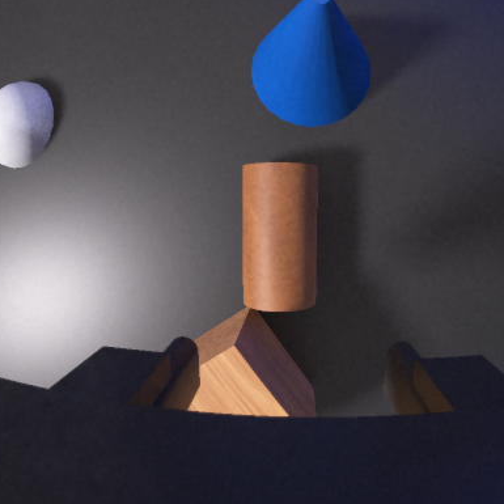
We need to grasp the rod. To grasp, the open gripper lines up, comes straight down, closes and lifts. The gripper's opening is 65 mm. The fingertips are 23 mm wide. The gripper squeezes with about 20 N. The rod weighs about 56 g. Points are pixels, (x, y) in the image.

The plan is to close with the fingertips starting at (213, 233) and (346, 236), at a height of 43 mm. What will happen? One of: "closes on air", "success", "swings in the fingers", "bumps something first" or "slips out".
closes on air
